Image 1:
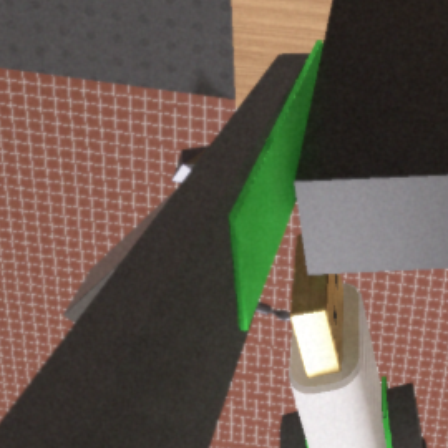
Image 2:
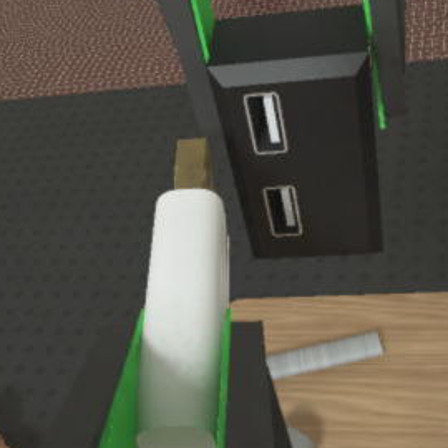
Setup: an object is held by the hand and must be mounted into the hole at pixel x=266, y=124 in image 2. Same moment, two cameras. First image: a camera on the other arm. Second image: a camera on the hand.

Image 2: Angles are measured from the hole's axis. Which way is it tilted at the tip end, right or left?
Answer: left

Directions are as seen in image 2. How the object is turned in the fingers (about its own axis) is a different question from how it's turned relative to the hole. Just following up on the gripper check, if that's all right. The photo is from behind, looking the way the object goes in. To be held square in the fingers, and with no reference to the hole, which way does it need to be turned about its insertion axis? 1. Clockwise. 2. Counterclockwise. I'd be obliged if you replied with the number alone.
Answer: 1

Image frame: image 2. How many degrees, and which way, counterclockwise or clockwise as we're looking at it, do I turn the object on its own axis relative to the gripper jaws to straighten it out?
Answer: 4 degrees clockwise

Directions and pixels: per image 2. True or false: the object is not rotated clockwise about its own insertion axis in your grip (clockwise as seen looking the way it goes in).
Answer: True

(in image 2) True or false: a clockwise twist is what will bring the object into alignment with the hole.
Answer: False

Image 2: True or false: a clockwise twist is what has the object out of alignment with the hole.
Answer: True

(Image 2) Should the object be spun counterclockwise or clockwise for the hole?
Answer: Counterclockwise

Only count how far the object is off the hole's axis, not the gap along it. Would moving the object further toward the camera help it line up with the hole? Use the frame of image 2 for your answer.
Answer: Yes

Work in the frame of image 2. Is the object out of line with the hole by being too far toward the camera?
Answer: No

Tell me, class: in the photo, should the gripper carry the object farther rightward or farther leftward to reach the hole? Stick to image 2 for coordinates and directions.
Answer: It should carry it farther rightward.

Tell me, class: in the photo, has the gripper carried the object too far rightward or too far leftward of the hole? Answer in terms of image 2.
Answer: It has carried it too far leftward.
